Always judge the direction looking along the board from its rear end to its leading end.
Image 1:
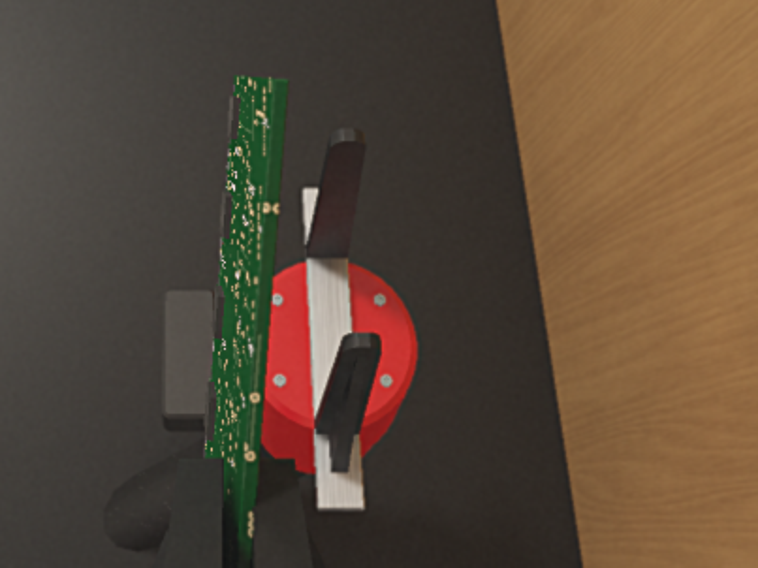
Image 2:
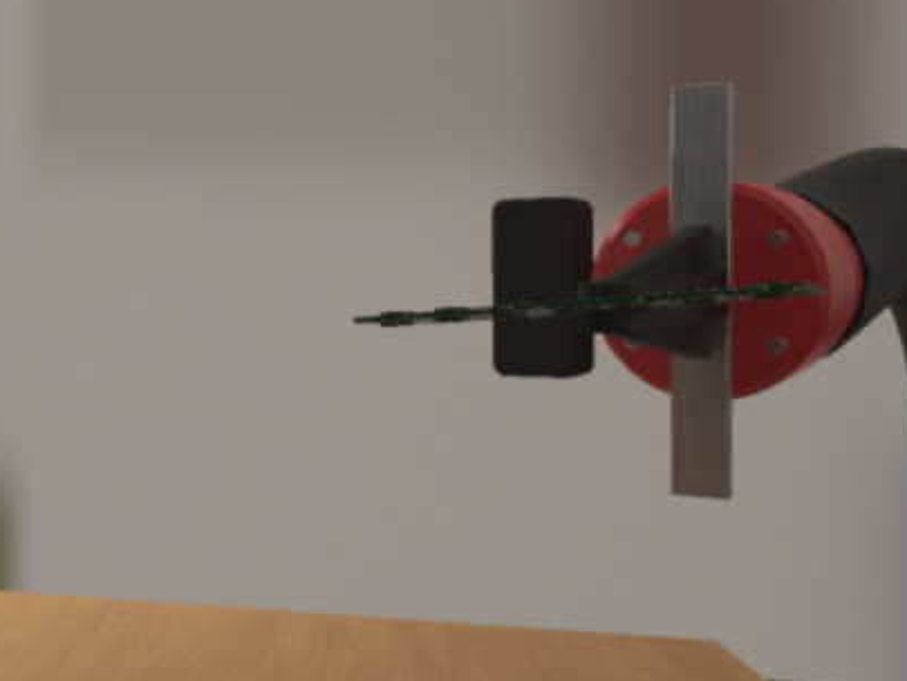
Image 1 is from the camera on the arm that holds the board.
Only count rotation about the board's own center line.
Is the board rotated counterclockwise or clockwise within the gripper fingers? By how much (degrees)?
clockwise, 5.5°
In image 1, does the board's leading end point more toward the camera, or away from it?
away
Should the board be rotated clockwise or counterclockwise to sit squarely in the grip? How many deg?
counterclockwise, 5.5°
